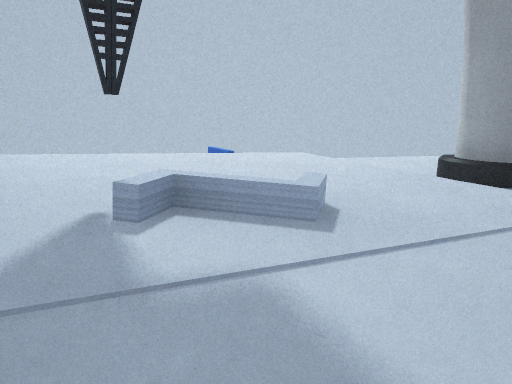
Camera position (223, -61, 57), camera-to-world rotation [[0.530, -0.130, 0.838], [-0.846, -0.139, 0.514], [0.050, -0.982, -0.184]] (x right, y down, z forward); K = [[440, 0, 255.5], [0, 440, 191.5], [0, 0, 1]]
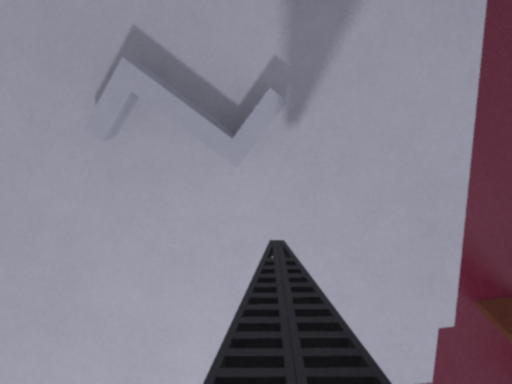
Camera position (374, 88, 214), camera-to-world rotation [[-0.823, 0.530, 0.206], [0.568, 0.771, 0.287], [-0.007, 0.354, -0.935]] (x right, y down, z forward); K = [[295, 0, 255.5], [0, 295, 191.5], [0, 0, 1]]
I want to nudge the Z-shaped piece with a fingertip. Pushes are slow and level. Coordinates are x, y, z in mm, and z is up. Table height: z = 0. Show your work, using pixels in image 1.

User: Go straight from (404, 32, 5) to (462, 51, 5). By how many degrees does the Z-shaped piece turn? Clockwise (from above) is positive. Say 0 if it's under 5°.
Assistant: Center of mass: (233, 193)
Path: (288, 223) to (305, 199)
Looking along the push, its line passes 38 mm right of the center of mass.
Pushing on the right turns it counterclockwise.
Answer: -29
